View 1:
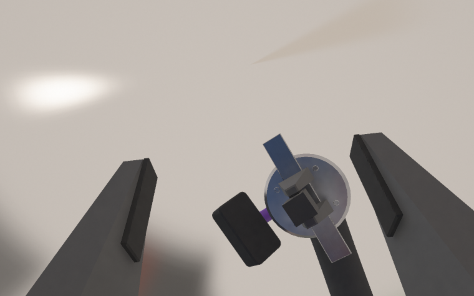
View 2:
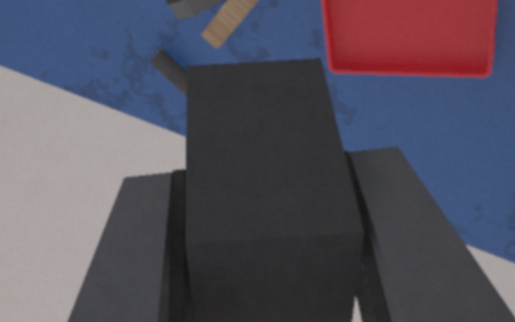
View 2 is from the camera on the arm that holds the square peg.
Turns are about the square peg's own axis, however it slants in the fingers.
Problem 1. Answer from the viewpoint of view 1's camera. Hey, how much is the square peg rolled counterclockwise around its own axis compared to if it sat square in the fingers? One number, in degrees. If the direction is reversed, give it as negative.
4
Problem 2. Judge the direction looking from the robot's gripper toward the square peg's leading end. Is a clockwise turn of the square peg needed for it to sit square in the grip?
no
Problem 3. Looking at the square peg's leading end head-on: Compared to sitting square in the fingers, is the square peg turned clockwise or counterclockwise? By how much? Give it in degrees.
counterclockwise, 4°
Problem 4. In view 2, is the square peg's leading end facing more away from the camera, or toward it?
away
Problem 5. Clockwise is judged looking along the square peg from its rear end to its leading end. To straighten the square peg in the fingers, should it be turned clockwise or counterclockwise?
counterclockwise
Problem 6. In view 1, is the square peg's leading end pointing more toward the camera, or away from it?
toward
